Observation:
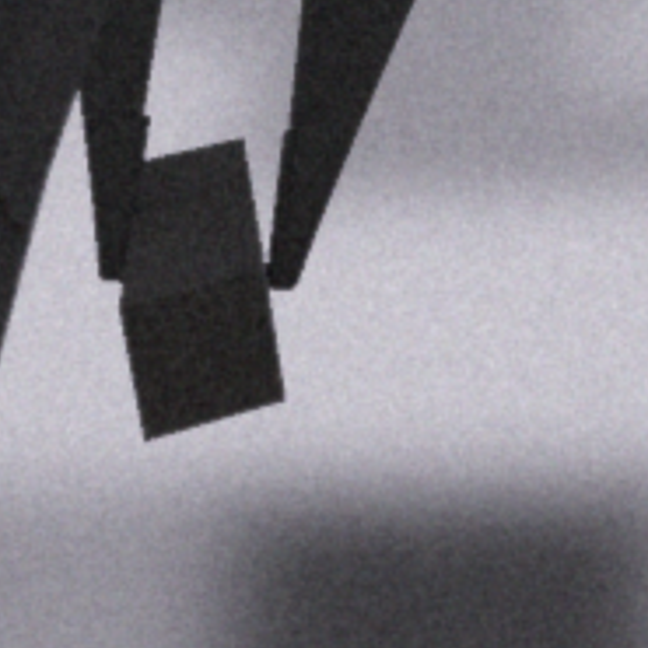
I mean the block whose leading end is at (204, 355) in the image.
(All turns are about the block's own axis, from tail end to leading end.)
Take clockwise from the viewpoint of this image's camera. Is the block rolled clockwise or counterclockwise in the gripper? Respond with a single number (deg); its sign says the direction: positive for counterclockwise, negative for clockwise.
+18.5
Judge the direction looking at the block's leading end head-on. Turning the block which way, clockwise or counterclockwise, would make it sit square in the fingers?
clockwise
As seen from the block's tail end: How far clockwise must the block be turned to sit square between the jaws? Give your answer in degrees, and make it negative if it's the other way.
-18.5
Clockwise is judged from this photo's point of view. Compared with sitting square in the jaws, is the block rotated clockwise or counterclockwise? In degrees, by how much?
counterclockwise, 18.5°
